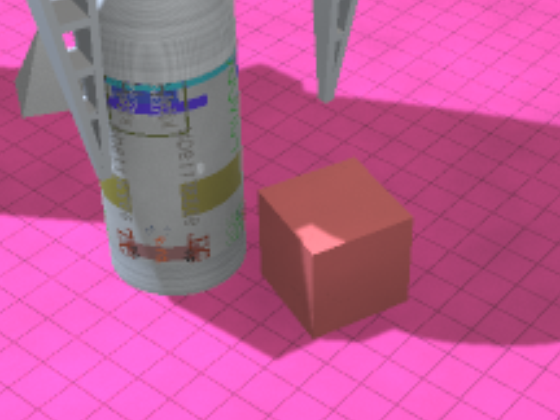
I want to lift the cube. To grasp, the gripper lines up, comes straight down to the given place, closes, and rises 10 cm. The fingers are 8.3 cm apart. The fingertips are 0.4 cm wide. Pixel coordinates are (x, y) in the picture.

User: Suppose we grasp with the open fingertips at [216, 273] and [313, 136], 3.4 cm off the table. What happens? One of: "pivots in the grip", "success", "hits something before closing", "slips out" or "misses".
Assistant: slips out
